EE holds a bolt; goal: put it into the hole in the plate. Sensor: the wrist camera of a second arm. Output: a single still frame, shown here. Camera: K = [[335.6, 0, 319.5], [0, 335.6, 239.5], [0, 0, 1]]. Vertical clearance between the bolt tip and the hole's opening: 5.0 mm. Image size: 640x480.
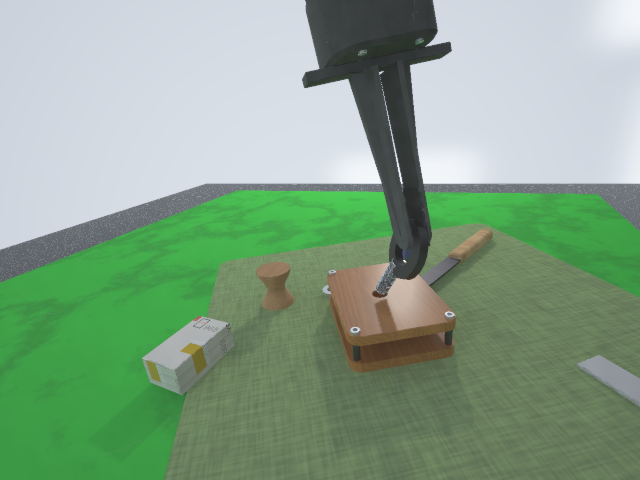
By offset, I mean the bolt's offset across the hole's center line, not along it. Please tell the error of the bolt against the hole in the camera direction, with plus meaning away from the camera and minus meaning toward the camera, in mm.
-2.9 mm
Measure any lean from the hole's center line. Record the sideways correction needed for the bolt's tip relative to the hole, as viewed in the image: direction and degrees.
Right, 24°
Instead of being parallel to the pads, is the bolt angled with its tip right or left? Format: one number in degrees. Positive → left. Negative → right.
21
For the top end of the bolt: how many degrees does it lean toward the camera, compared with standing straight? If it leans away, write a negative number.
+18°
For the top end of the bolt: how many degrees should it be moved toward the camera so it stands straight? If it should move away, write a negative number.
-18°
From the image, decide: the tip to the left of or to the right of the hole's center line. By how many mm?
right, 1.1 mm
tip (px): (381, 289)
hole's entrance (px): (379, 293)
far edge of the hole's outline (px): (379, 289)
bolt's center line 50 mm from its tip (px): (411, 243)
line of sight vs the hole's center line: 59°
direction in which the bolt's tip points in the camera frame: [-0.28, 0.71, 0.64]
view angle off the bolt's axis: 47°
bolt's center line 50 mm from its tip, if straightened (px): (379, 227)
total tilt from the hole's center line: 30°
